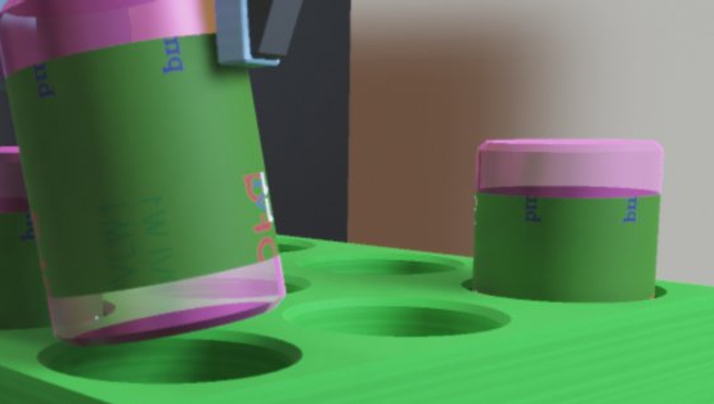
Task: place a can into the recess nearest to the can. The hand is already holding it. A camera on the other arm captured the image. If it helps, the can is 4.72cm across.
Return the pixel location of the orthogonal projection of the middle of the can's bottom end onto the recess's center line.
(169, 324)

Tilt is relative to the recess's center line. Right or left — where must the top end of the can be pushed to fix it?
It must be pushed to the right.

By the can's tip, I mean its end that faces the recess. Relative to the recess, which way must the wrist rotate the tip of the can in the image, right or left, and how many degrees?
Left, 10 degrees

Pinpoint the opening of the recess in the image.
(170, 352)

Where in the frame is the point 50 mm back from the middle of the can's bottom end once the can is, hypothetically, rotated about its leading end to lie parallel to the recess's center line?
(169, 70)

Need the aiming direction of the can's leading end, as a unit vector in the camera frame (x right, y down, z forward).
[0.18, 0.98, 0.10]

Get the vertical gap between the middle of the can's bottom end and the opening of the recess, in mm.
6.0 mm

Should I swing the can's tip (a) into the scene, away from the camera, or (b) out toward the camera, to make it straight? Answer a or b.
a

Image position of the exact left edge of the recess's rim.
(47, 354)

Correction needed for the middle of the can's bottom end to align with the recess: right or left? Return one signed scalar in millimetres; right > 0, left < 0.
-0.5

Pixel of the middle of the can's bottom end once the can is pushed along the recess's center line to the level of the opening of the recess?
(172, 351)

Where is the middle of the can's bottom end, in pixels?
(172, 322)

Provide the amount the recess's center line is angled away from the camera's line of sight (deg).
78 degrees

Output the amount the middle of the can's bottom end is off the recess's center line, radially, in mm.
1.3 mm
